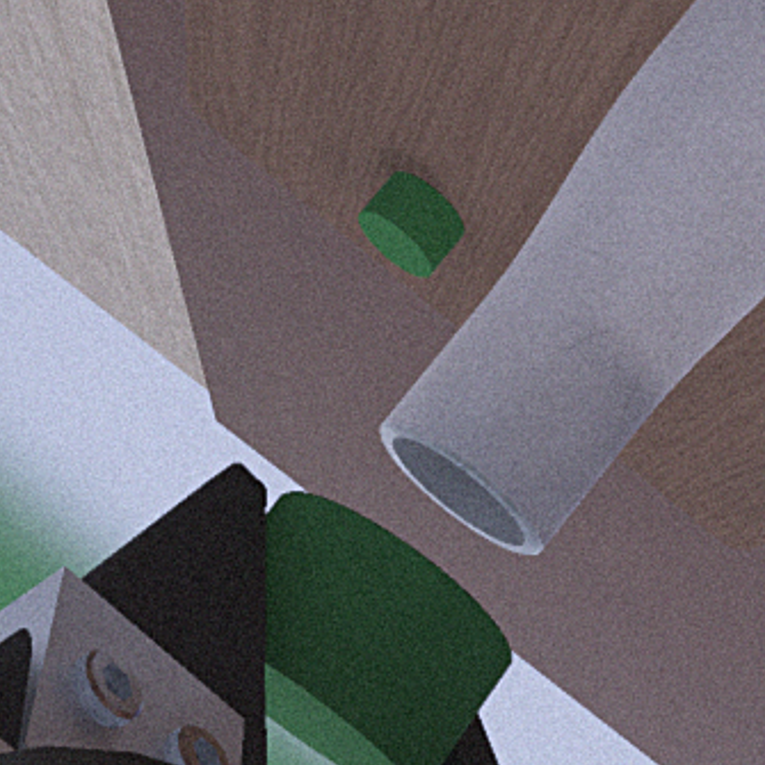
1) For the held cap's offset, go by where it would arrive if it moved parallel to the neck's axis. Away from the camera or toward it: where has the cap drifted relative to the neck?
Toward it
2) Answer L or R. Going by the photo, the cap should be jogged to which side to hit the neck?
L
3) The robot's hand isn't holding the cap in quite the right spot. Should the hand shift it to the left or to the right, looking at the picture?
It should shift it to the left.
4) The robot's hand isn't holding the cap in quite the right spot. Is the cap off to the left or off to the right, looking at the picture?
It's off to the right.
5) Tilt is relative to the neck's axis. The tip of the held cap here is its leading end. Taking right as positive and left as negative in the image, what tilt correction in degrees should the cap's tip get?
2°
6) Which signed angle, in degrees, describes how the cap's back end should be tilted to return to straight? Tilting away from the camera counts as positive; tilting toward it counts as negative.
+5°
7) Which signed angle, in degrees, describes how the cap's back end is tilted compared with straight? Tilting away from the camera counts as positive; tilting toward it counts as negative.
-5°
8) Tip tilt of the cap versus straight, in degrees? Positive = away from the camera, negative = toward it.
+5°
